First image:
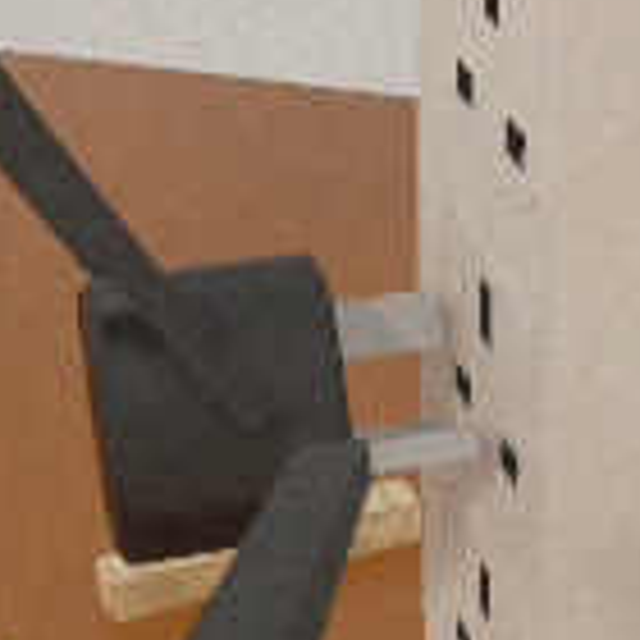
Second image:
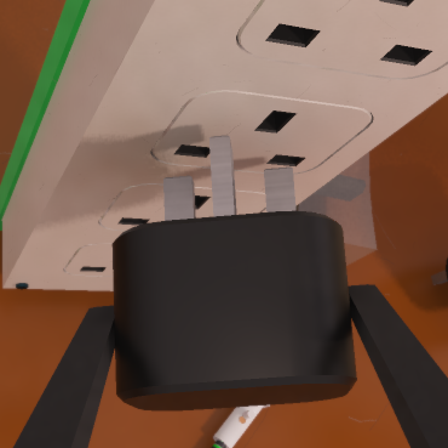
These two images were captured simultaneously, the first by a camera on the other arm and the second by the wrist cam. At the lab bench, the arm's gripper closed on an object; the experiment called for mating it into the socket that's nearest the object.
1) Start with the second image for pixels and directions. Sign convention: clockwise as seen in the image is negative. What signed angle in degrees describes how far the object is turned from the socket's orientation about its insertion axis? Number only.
27

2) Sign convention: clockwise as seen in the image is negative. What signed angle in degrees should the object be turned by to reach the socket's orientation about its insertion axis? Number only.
-27

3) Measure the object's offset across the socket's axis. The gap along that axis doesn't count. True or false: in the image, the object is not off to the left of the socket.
False

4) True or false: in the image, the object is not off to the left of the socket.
False

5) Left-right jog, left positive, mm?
-7.6 mm
